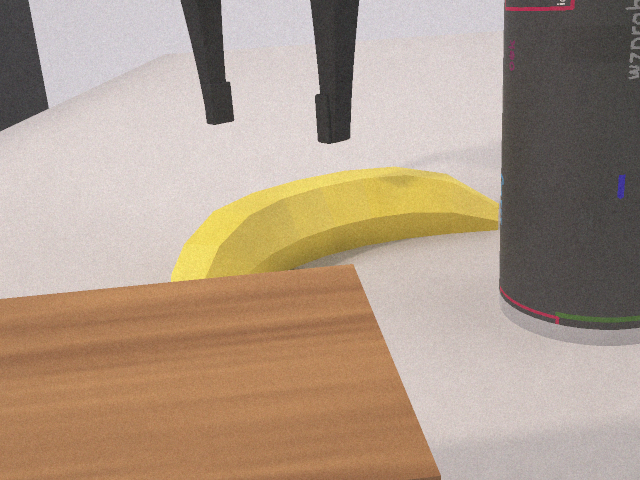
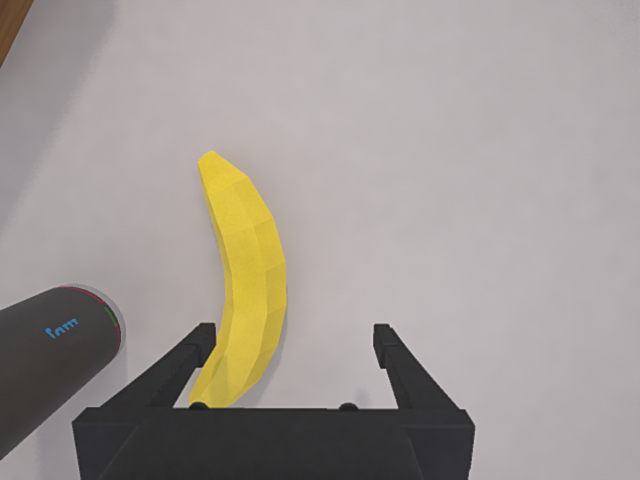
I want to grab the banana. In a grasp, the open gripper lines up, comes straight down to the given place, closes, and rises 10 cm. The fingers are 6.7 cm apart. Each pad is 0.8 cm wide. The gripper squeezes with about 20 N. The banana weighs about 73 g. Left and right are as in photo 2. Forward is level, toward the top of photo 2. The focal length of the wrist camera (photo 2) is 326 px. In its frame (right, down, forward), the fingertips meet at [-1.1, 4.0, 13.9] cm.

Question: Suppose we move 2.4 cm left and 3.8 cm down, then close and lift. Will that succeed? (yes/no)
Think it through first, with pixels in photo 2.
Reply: Open fingertips: [194, 300] and [318, 301]
Their height above the table: 0.8 cm
Way in: clear.
The fingers overlap it by 2.0 cm from their tips.
Width at the pads: 3.3 cm
Once gripped, the pads press on it about 5° from head-on.
Weight: about 73 g
Center of mass: [241, 299], 0.8 cm horizontally from the middle of where it's gripped
The pads can hold that.
Answer: yes

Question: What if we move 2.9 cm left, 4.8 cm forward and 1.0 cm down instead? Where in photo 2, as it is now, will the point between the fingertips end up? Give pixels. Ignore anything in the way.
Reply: [227, 220]

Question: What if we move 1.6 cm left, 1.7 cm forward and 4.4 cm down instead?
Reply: [271, 266]

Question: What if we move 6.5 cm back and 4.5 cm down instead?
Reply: [301, 397]

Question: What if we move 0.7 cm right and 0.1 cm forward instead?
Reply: [312, 331]

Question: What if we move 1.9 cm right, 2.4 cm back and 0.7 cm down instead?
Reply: [338, 375]

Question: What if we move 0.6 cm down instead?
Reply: [295, 327]

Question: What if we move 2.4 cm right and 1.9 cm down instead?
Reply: [346, 315]
